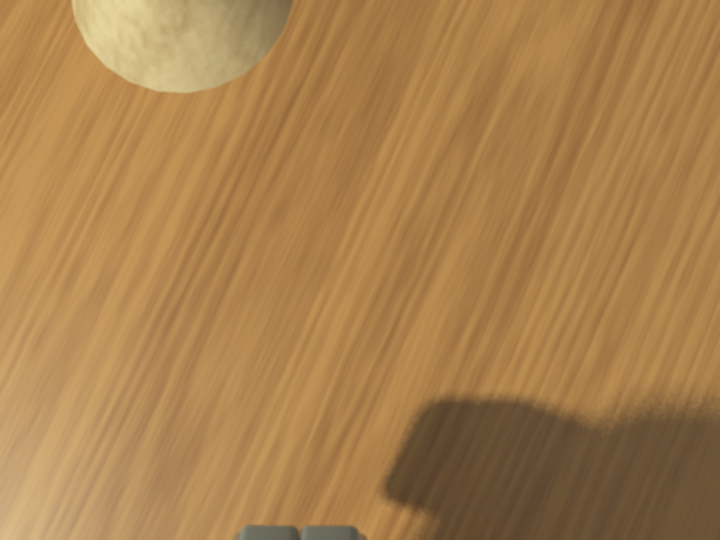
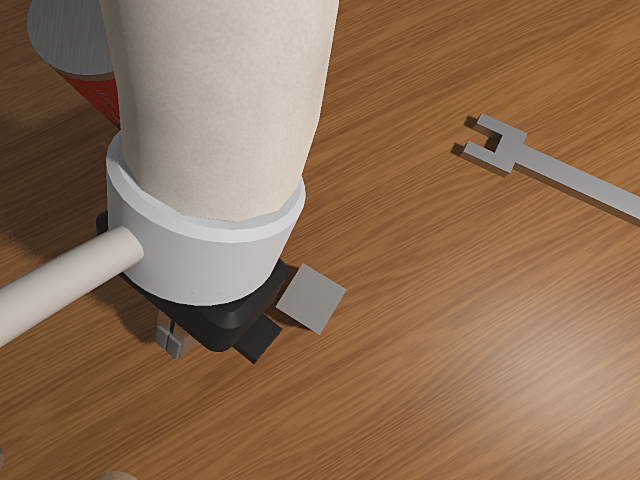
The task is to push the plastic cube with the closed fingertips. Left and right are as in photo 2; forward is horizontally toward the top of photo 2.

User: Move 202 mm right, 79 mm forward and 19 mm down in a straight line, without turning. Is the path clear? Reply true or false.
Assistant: false
